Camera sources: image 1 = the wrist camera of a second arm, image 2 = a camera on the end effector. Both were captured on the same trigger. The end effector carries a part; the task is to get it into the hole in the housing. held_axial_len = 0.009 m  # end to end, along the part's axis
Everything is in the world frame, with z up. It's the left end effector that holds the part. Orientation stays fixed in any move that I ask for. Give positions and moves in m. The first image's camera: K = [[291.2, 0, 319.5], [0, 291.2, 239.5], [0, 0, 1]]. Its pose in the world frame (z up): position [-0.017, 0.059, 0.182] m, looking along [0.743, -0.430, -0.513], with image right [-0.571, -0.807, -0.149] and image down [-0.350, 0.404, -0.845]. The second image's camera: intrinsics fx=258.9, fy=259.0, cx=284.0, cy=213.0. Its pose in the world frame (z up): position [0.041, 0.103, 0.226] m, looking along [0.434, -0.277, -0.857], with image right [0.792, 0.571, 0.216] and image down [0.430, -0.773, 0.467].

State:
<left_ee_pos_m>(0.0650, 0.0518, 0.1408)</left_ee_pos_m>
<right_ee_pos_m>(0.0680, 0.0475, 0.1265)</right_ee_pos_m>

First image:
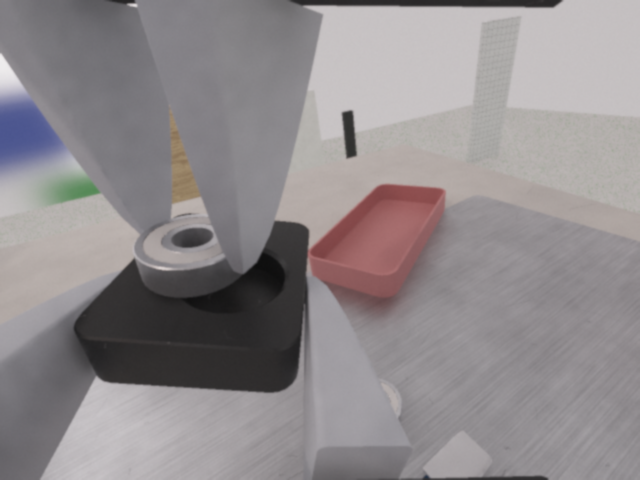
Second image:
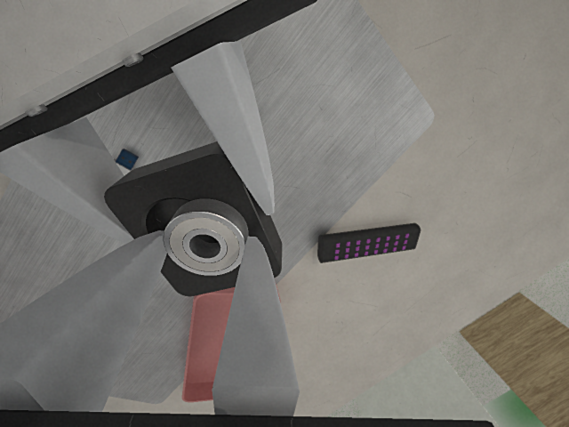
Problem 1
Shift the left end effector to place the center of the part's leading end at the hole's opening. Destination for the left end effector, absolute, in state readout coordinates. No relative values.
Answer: (0.0570, 0.0444, 0.1372)

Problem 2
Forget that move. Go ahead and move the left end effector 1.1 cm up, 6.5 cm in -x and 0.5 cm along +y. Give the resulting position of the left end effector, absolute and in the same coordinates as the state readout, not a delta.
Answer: (0.0000, 0.0568, 0.1518)
